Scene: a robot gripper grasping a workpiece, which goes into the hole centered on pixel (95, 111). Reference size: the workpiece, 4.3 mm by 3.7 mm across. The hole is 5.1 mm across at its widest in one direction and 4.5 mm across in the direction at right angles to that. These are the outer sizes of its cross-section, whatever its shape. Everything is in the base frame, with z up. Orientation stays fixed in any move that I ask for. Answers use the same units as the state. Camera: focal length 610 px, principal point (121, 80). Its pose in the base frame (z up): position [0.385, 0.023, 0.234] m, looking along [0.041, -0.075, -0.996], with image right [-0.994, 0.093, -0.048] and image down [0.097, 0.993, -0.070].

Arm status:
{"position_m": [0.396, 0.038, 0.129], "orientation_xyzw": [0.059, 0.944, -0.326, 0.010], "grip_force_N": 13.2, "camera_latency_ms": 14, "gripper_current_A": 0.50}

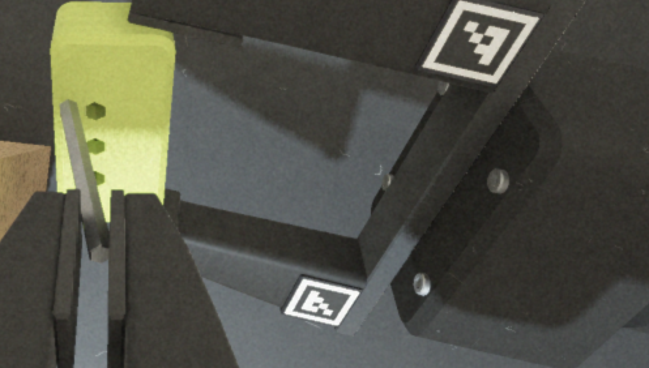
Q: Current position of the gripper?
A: [0.396, 0.038, 0.129]
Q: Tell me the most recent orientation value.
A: [0.059, 0.944, -0.326, 0.010]
